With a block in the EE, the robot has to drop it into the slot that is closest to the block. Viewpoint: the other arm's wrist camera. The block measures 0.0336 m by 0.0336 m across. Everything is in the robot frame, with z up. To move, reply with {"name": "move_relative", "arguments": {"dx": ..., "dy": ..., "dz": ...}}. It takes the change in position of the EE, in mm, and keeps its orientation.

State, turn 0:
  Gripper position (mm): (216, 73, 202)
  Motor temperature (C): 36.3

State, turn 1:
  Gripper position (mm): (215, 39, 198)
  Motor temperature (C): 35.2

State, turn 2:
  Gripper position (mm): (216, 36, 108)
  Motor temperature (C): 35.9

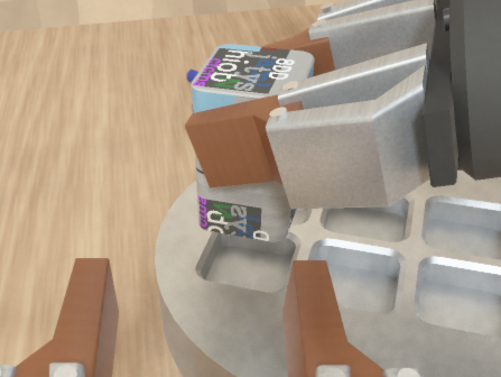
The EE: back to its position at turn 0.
{"name": "move_relative", "arguments": {"dx": 0, "dy": 37, "dz": 94}}
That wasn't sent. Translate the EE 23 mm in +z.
{"name": "move_relative", "arguments": {"dx": 0, "dy": 0, "dz": 23}}
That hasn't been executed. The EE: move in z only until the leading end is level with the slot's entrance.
{"name": "move_relative", "arguments": {"dx": 0, "dy": 0, "dz": -23}}
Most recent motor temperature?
35.9 C
